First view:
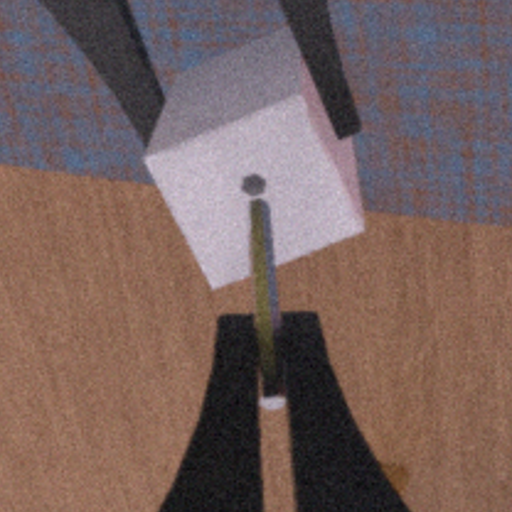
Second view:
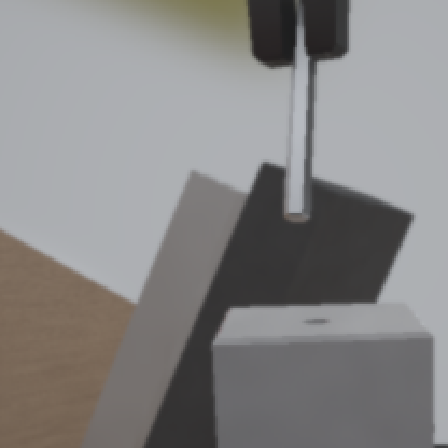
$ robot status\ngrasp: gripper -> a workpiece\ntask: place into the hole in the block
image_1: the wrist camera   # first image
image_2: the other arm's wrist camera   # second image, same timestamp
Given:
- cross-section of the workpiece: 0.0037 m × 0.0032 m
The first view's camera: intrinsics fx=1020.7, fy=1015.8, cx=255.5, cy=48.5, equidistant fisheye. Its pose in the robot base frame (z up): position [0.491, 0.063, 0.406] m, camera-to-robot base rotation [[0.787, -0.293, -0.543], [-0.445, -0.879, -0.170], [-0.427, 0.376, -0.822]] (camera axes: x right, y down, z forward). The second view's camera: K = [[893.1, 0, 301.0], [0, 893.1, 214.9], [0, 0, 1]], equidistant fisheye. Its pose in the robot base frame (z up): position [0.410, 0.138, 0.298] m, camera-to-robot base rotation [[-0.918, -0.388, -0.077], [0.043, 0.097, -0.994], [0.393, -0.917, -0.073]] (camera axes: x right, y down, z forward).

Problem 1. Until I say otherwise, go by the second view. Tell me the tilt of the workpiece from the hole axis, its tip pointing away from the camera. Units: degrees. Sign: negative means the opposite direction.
-22
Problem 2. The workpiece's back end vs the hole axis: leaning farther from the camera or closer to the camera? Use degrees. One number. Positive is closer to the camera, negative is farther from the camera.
-22
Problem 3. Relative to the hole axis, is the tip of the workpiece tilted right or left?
Left
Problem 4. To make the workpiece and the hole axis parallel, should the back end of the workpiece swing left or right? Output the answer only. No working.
Left
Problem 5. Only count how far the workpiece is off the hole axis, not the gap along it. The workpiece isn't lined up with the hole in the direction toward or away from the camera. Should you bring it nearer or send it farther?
Farther
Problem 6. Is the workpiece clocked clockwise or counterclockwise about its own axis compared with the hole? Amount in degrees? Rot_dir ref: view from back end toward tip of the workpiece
Can't tell exactly from this view: somewhere between 18 deg clockwise and 10 deg counterclockwise. I'd look again from closer, or from another side.
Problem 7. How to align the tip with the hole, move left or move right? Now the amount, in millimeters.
Right, 2 mm
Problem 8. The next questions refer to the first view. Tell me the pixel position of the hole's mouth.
(253, 185)
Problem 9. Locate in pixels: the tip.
(257, 205)
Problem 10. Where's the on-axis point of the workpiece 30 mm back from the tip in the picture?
(270, 365)
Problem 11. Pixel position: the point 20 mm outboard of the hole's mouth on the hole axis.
(248, 237)
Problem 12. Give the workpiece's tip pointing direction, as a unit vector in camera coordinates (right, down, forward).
[-0.05, -0.59, 0.80]
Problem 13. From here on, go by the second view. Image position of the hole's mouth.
(316, 321)
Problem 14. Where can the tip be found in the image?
(297, 218)
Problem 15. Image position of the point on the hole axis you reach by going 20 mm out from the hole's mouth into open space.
(312, 179)
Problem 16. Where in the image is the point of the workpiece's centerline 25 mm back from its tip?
(304, 57)
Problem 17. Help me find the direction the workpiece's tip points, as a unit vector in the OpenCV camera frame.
[-0.04, 0.95, -0.32]
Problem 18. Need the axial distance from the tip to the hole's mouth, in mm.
15 mm
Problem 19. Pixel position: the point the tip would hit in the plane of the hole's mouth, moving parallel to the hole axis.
(300, 324)
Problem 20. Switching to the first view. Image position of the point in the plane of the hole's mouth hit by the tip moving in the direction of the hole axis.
(260, 169)
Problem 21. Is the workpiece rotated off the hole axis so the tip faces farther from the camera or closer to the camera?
Closer
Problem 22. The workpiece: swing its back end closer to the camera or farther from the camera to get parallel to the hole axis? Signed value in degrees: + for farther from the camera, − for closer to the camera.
-21
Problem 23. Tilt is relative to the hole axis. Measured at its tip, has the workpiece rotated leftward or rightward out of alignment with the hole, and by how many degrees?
Leftward, 7°
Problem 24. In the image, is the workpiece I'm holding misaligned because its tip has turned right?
No
